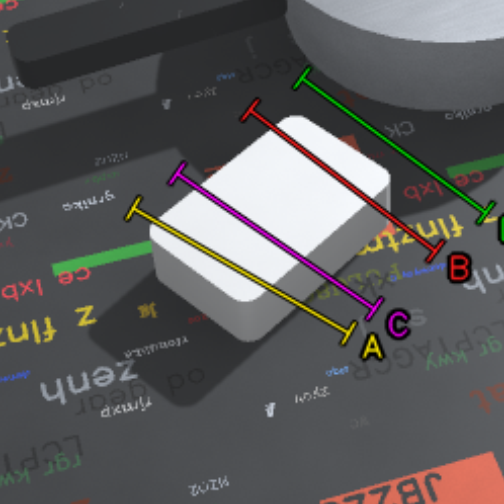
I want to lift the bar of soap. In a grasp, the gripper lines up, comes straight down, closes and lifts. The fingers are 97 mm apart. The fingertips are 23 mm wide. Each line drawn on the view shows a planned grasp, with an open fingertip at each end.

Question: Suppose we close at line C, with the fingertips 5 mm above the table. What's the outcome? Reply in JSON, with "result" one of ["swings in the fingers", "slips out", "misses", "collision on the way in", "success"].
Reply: {"result": "success"}
